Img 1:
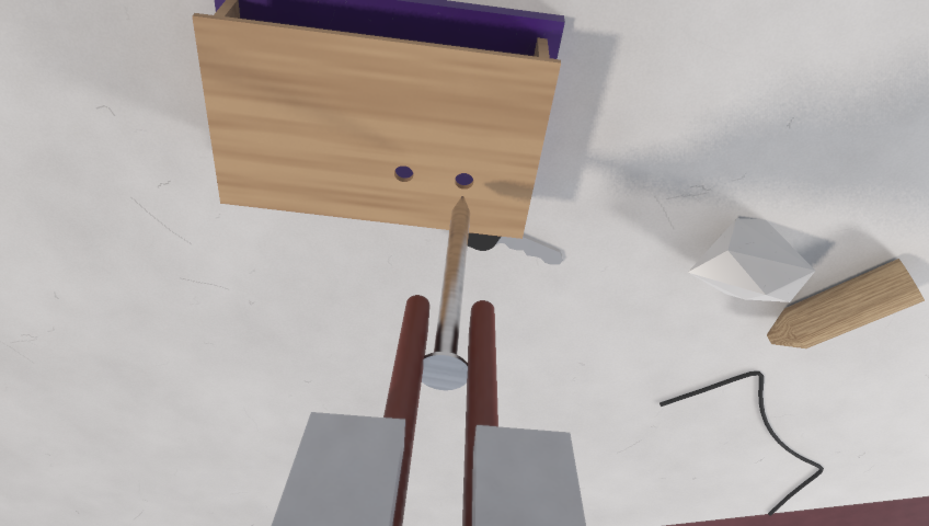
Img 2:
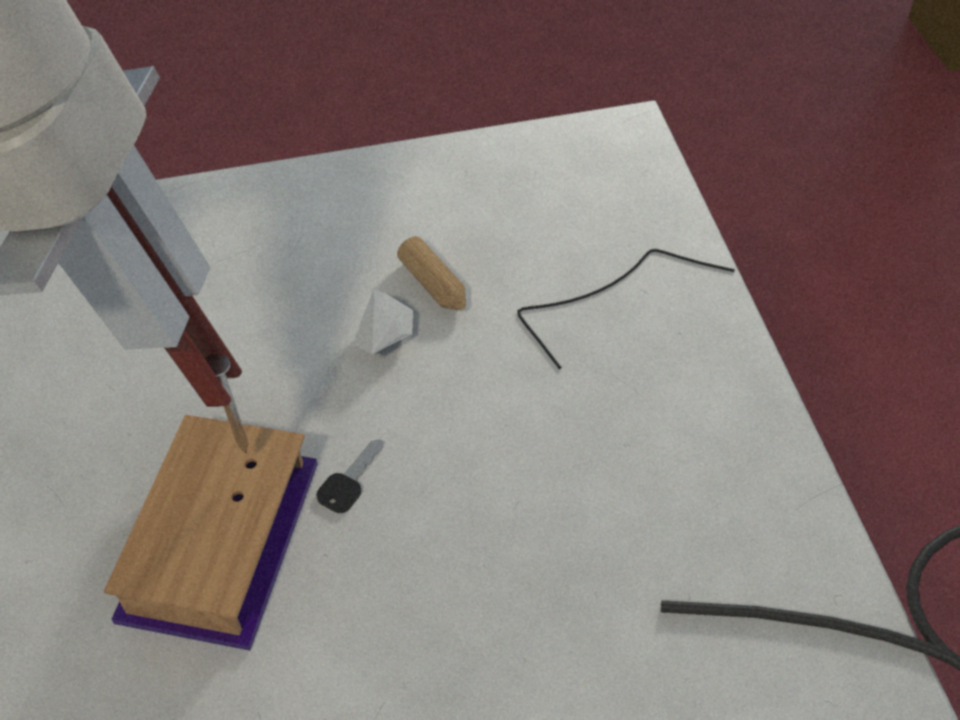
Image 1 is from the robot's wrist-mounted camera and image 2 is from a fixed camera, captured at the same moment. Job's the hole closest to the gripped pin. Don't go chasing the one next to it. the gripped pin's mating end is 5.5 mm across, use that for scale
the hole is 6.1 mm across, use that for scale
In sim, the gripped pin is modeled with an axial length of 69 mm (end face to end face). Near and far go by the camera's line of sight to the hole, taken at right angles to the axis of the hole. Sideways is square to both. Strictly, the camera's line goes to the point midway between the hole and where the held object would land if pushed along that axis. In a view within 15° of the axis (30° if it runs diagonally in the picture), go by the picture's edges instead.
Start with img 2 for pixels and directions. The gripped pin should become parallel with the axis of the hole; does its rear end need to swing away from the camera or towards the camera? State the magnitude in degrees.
away, 1 degree
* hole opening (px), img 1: (464, 181)
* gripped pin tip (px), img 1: (462, 197)
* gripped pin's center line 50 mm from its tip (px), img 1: (449, 314)
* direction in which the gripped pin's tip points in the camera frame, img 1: [0.06, -0.65, 0.76]
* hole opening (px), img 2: (250, 463)
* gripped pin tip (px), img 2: (246, 452)
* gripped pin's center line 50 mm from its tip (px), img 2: (224, 390)
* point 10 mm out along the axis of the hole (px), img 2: (247, 452)
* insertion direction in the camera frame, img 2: [0.02, 0.63, 0.78]
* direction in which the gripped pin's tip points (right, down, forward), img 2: [0.03, 0.62, 0.79]
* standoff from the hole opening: 9 mm
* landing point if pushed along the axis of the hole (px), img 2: (249, 463)
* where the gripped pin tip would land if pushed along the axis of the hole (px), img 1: (464, 179)
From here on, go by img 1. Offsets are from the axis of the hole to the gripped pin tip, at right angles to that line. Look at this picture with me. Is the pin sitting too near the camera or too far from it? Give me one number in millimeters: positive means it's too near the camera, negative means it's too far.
+1 mm
